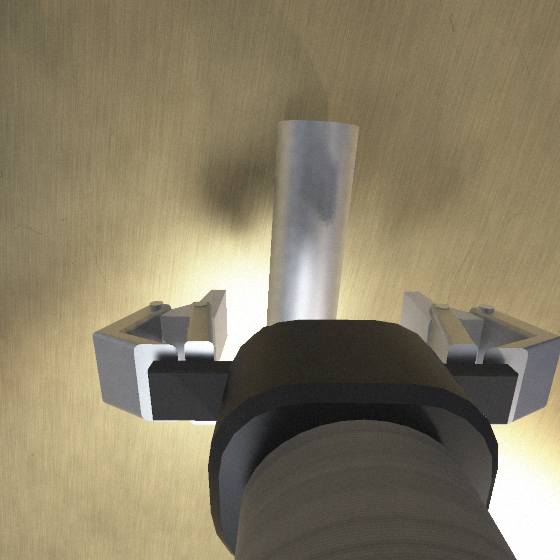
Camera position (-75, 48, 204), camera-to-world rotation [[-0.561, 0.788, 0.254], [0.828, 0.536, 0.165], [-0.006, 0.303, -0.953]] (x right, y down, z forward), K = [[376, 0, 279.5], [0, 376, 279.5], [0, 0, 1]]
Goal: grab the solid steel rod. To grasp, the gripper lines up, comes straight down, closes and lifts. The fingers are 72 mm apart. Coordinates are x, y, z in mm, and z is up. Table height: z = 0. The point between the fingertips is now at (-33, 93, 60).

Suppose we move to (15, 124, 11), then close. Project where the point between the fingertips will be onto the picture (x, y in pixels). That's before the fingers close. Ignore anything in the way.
(302, 371)

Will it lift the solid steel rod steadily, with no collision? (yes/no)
no

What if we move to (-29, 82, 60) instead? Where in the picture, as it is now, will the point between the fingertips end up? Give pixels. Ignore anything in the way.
(287, 308)

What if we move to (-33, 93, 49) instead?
(312, 304)

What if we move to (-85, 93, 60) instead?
(395, 208)
